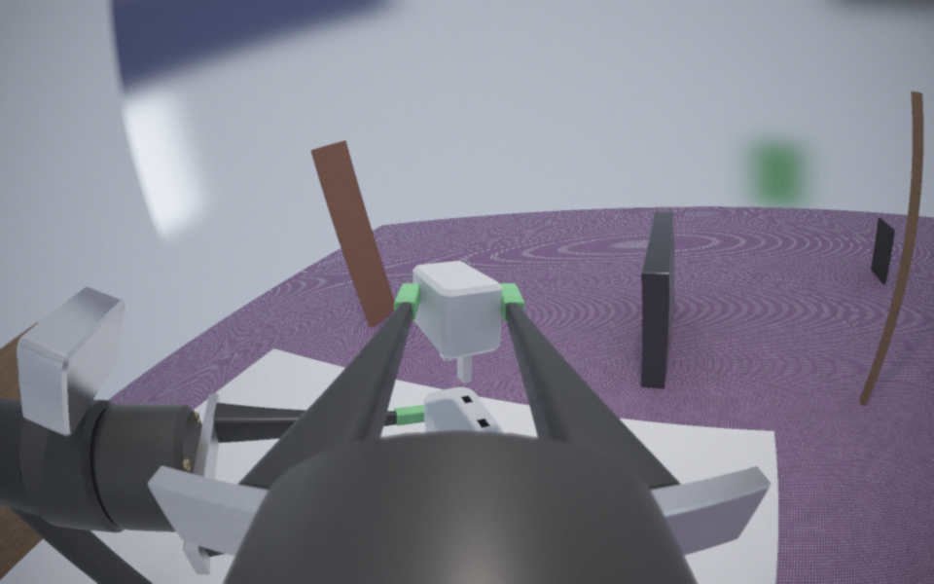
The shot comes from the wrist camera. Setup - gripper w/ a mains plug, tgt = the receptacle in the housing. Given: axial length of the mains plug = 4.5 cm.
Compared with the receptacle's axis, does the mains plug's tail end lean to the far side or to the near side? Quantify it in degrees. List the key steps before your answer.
If it were straight, the mains plug would be seen about 61° from end-on
It's seen about 61° from end-on
Its tail end leans 61 - 61 = 0°
So: 0 degrees

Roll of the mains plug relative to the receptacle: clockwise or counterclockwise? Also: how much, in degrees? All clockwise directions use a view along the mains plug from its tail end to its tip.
3 degrees counterclockwise

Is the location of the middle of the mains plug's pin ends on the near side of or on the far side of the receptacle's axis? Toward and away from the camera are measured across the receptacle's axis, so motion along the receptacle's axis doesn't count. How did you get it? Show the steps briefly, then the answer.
Tip at [454, 368], receptacle at [474, 410]
Gap along the axis ≈ 26.7 mm
Pushed straight in, it lands at [455, 415]
Its miss has a component of 4.4 px to the near side
Scale that way ≈ 1.16 px/mm
Offset = 4.4 / 1.16 = 3.8 mm
So: Near side

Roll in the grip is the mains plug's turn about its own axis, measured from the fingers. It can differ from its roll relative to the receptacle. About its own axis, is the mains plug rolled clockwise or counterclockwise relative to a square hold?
Counterclockwise

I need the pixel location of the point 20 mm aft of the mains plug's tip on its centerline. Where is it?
[454, 328]

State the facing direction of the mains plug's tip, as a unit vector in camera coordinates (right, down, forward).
[-0.01, 0.95, 0.31]

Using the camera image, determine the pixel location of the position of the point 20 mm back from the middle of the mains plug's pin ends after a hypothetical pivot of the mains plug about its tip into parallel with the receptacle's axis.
[454, 328]
